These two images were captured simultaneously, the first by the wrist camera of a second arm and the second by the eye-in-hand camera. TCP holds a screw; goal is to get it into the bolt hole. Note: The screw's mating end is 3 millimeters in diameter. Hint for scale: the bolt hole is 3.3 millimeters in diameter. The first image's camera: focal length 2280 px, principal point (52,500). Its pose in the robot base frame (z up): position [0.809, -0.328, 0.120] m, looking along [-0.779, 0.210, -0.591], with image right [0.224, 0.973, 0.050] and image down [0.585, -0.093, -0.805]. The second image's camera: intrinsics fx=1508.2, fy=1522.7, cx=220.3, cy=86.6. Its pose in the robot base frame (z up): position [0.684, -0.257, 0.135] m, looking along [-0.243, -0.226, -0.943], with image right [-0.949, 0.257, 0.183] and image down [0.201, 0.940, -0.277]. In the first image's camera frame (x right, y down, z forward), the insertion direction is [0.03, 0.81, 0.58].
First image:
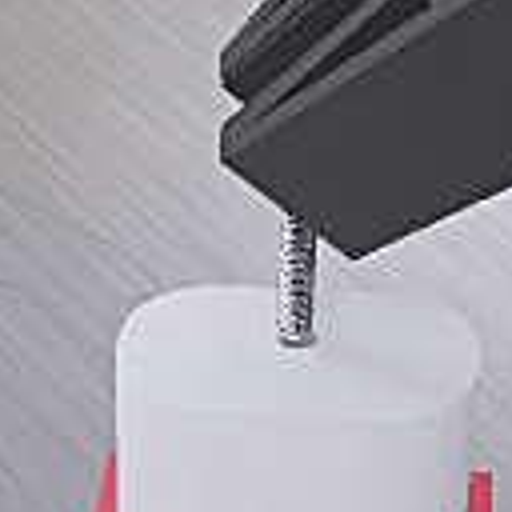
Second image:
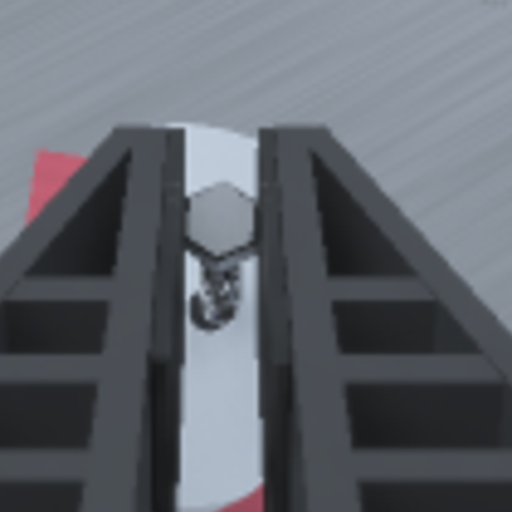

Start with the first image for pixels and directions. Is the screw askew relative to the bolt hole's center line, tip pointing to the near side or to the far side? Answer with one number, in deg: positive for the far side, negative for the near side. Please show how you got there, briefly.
If it were straight, the screw would be seen about 59° from end-on
It's seen about 48° from end-on
Its rear end leans 59 - 48 = 11° to the near side, so its tip points to the far side
=> 11
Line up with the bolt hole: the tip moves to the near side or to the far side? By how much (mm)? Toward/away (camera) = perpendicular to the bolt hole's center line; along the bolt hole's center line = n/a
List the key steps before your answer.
The first image: tip at (294,328), bolt hole at (298,338)
The second image: tip at (220,305), bolt hole at (208,310)
Let g be the gap along the axis, d the offset away from the first image's camera, and s the offset to the right in the first image
s ≈ -0.3 mm
In the first image it looks 0.8 mm out along the axis: 0.85 g + 0.52 d = 0.8
In the second image it looks 0.5 mm across the axis (right is positive): 0.81 d + 0.58 s = 0.5
Solving: g = 0.4 mm, d = 0.8 mm
=> 0.8 mm to the near side
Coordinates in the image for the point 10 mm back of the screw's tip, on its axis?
(298,234)
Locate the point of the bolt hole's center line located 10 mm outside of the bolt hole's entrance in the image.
(302,231)
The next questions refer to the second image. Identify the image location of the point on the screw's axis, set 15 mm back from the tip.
(220,254)
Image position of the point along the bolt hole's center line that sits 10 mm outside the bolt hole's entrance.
(234,278)
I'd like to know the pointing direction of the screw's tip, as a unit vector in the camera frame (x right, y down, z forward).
[0.00, 0.36, 0.93]
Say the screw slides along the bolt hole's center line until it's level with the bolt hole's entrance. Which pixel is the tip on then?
(219,306)
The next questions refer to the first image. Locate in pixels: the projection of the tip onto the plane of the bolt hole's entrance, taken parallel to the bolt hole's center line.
(294,332)
